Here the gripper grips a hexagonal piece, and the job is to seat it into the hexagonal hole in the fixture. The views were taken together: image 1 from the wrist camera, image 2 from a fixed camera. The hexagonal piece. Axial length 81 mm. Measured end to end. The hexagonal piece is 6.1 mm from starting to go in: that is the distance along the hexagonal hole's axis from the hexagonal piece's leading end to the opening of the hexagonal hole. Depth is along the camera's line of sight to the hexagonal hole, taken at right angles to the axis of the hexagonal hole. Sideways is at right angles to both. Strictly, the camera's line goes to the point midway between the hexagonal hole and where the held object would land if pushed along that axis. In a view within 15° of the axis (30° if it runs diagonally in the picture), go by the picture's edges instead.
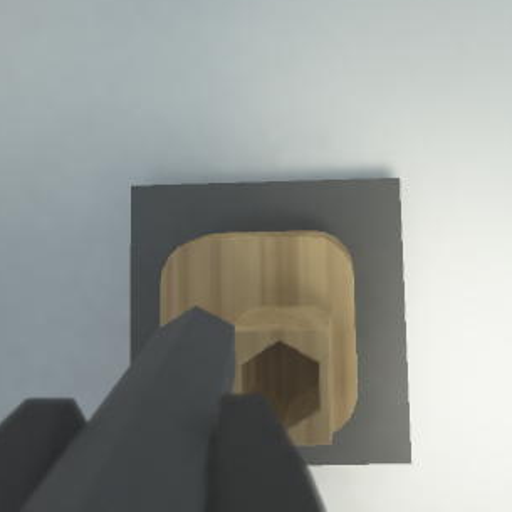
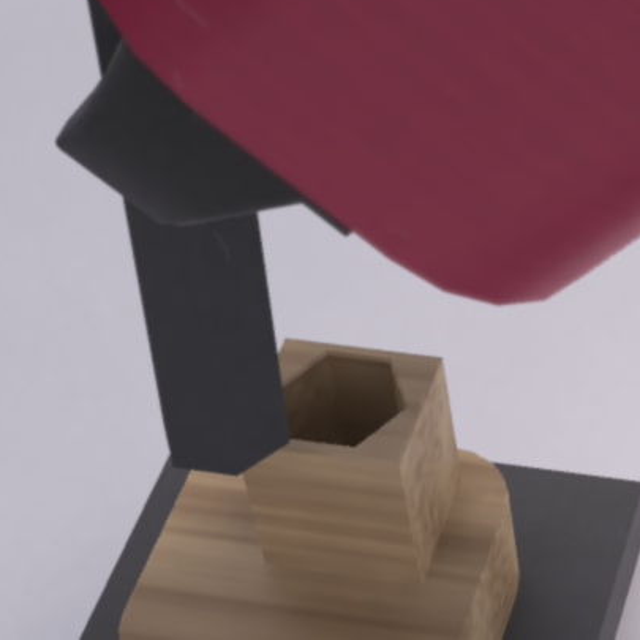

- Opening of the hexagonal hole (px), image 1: (280, 387)
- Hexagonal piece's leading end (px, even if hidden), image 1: (196, 349)
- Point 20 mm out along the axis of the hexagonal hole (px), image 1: (266, 427)
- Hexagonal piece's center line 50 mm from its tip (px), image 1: (146, 469)
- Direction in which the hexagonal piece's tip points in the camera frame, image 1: [-0.10, 0.12, 0.99]
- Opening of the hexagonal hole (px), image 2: (340, 398)
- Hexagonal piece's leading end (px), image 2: (227, 440)
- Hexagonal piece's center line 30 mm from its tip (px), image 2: (195, 241)
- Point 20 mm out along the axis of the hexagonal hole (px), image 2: (317, 284)
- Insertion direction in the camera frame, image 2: [0.04, 0.74, 0.67]
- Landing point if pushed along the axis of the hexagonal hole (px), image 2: (236, 473)
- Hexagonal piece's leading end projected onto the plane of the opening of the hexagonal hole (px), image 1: (204, 341)
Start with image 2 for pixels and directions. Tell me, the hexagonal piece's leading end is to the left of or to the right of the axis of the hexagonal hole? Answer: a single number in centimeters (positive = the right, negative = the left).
-1.46
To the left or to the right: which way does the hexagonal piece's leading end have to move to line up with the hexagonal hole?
Right
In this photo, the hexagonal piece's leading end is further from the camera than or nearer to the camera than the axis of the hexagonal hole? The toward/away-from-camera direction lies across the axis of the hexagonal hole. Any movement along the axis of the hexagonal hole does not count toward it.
Nearer
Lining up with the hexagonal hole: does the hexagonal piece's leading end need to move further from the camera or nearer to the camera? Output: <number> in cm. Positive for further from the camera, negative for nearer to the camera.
0.87
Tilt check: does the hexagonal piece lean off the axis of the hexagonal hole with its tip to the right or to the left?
Left
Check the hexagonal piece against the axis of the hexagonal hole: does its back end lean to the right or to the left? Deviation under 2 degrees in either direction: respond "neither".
Right
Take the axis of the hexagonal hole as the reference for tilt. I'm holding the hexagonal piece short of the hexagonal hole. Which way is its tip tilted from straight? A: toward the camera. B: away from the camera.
A
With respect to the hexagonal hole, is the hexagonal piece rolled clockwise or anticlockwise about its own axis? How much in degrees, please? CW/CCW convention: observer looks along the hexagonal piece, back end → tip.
0 degrees
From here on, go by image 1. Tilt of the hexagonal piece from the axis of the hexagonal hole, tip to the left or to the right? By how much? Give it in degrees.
Left, 6 degrees
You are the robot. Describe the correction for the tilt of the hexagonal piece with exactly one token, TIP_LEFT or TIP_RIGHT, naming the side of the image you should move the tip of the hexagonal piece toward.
TIP_RIGHT
